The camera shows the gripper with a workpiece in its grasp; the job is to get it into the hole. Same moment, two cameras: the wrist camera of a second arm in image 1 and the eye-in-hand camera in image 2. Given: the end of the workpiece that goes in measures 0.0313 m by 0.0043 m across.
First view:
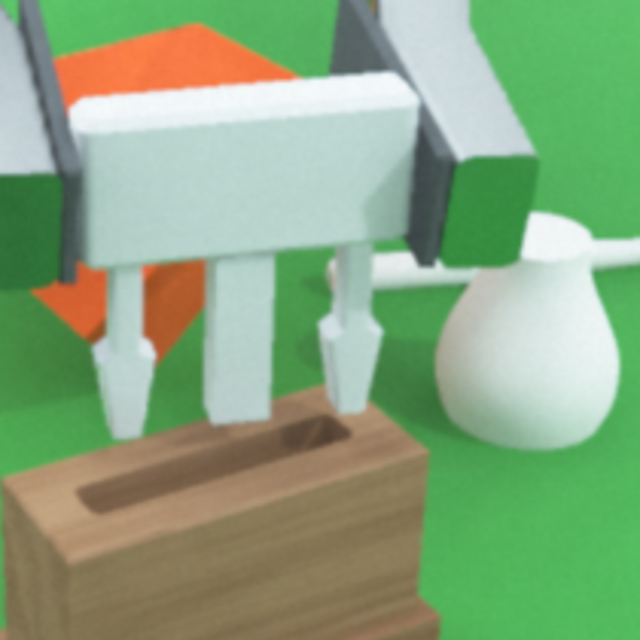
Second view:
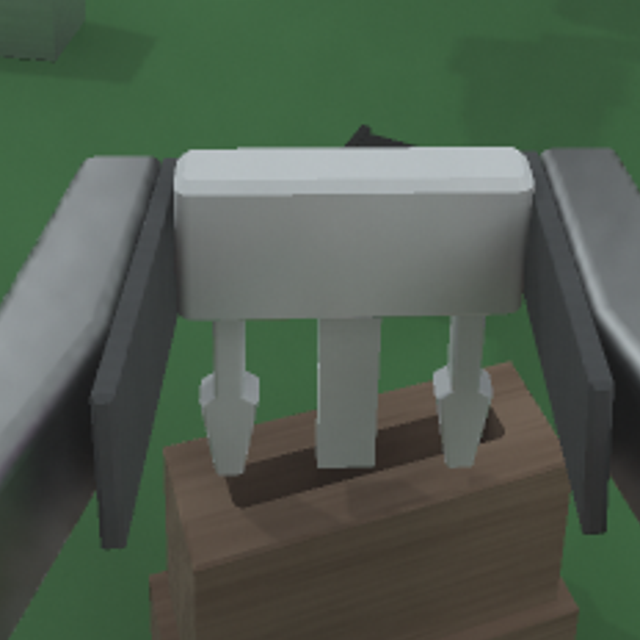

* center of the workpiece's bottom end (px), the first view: (236, 414)
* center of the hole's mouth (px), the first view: (216, 462)
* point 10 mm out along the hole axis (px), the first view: (218, 383)
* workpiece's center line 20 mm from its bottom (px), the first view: (240, 253)
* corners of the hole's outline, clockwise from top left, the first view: (70, 489), (329, 412), (357, 436), (94, 516)
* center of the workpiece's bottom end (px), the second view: (344, 455)
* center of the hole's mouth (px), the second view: (369, 452)
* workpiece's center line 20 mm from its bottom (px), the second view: (350, 309)
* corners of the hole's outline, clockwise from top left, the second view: (222, 470), (488, 401), (508, 436), (234, 510)
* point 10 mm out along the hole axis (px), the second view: (372, 384)
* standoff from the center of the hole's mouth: 3.5 mm
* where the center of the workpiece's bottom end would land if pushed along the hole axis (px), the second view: (343, 478)
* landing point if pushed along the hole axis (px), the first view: (235, 441)

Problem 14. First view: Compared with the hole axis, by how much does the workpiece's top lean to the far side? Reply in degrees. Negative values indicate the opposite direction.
0

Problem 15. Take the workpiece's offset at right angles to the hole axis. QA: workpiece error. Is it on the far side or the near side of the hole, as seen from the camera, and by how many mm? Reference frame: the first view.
Far side, 4.2 mm

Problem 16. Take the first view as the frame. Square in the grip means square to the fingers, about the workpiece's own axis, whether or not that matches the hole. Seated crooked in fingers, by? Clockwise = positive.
-2°

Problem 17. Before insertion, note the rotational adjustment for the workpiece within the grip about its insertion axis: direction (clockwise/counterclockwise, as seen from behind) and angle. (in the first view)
Clockwise, 2°

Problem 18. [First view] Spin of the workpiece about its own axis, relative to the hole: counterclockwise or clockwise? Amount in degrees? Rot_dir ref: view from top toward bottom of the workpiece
16 degrees clockwise

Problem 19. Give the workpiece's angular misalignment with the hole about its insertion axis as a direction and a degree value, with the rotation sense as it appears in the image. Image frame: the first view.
clockwise 16 deg

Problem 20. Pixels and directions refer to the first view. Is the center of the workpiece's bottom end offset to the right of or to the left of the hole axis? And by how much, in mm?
2.0 mm right

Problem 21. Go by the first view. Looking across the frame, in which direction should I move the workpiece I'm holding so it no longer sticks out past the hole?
To the left.
